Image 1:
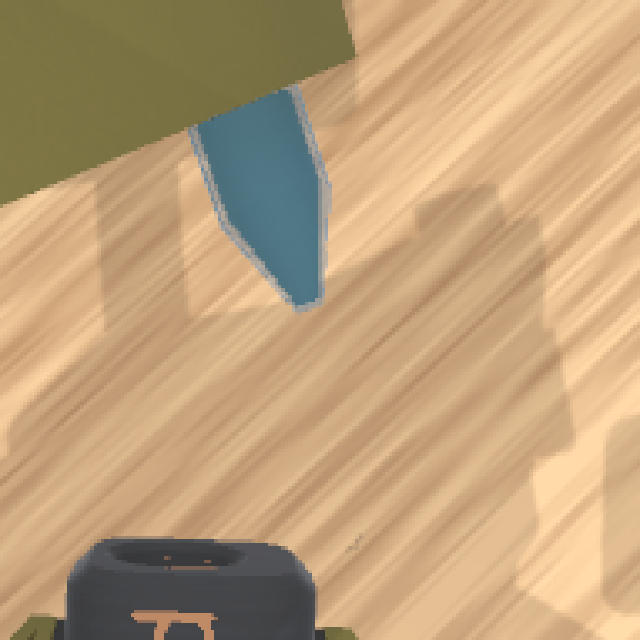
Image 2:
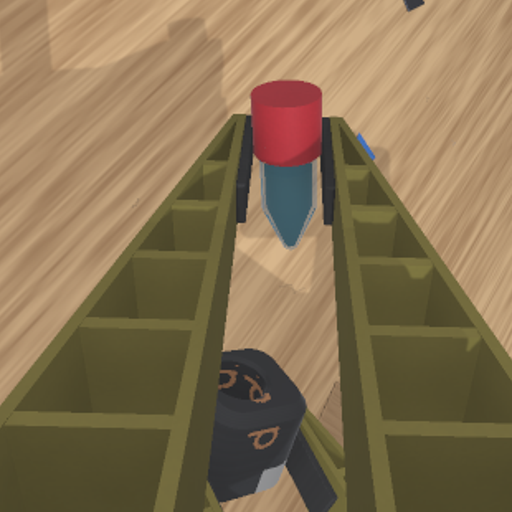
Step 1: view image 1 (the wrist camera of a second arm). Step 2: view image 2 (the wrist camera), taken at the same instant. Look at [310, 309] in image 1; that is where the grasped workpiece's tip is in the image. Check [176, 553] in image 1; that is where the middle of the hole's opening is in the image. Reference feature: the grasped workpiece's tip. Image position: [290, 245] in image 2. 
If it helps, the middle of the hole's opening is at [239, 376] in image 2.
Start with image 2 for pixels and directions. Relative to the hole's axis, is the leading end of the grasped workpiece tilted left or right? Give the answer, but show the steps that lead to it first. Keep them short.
Leading end at [290, 245]
30 mm back along its center line: [287, 138]
If it were straight, that would be at [329, 135]
The difference has a component of 38.1 px left
At about 4.27 px/mm, that's 38.1 / 4.27 = 8.9 mm
Its rear end leans asin(8.9 / 30) = 17° that way, so its leading end points right
Answer: right
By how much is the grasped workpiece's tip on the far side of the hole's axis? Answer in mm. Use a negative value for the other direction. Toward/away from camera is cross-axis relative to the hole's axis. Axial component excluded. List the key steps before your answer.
Image 2: leading end at [290, 245], hole at [239, 376]
Image 1: leading end at [310, 309], hole at [176, 553]
Let g be the gap along the axis, d the offset away from image 2's camera, and s the offset to the right in image 2
s ≈ 1.1 mm
In image 2 it looks 33.2 mm out along the axis: 0.83 g + 0.56 d = 33.2
In image 1 it looks 14.5 mm across the axis (right is positive): 0.69 d + 0.72 s = 14.5
Solving: g = 26.6 mm, d = 19.9 mm
Answer: 19.9
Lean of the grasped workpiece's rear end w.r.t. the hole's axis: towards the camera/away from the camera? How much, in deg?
15 degrees towards
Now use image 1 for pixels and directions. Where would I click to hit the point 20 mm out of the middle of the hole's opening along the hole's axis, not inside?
[182, 370]
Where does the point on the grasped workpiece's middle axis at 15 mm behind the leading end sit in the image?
[266, 181]
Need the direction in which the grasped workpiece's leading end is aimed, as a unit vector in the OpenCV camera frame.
[0.34, 0.91, 0.22]
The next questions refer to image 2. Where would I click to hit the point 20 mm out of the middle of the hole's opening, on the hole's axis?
[265, 303]
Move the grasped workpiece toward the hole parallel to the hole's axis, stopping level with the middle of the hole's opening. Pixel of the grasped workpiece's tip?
[258, 335]
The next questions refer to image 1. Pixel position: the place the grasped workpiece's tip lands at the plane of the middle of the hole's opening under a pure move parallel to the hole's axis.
[297, 537]
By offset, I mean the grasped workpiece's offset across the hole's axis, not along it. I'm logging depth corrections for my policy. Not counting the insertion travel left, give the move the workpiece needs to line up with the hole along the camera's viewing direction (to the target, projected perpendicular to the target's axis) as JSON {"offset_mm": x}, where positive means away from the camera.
{"offset_mm": -14.1}
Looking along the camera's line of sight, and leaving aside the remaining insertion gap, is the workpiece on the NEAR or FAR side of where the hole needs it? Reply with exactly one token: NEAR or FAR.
FAR
